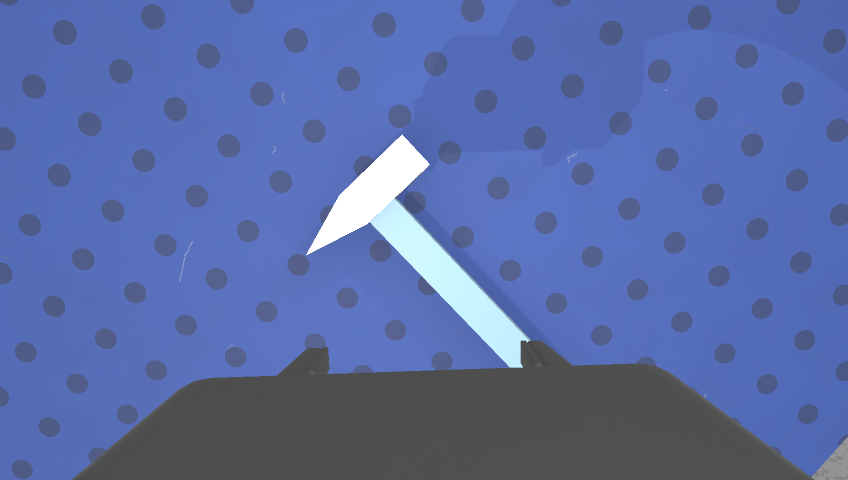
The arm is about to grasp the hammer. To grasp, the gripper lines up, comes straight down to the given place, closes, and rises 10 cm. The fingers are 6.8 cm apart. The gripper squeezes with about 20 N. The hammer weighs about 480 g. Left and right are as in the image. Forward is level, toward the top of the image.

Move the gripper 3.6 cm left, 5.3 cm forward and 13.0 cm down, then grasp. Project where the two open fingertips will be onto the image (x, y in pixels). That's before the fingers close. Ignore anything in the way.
(316, 198) and (419, 194)

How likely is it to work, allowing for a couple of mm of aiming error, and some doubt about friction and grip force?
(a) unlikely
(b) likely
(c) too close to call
a

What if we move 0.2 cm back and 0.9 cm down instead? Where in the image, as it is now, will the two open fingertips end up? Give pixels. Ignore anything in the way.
(334, 352) and (513, 346)

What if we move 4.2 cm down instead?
(349, 319) and (497, 314)

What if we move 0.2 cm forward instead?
(328, 351) and (520, 345)

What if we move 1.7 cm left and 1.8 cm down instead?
(295, 339) and (466, 333)

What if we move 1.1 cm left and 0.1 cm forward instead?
(297, 356) and (488, 349)

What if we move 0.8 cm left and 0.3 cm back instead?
(307, 365) and (498, 359)

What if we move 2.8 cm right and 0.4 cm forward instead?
(407, 346) and (598, 339)

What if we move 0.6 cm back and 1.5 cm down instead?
(338, 356) and (510, 350)
